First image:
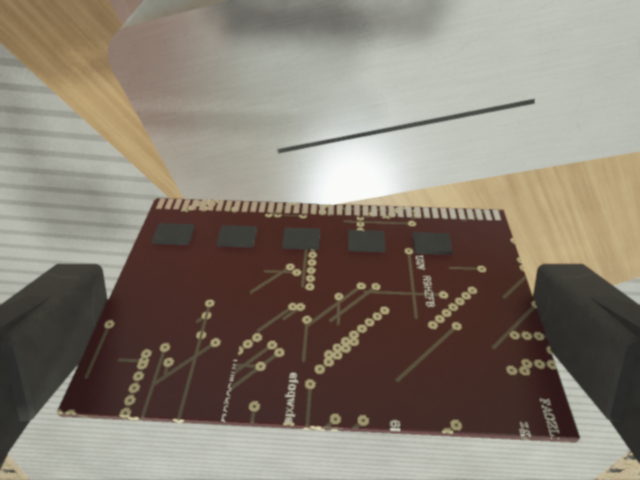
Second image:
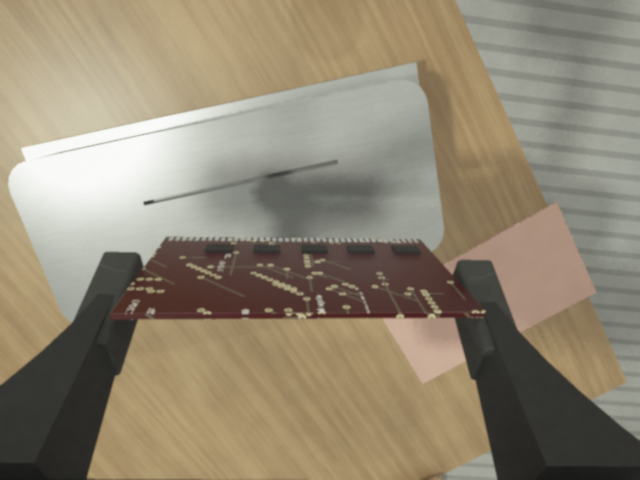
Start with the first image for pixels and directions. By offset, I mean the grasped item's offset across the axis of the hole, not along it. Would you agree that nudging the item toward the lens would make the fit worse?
Yes
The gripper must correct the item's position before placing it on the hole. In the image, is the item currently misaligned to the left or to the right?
To the left
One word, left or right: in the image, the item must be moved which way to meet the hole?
right
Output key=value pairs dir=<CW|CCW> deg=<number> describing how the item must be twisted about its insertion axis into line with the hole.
dir=CCW deg=14
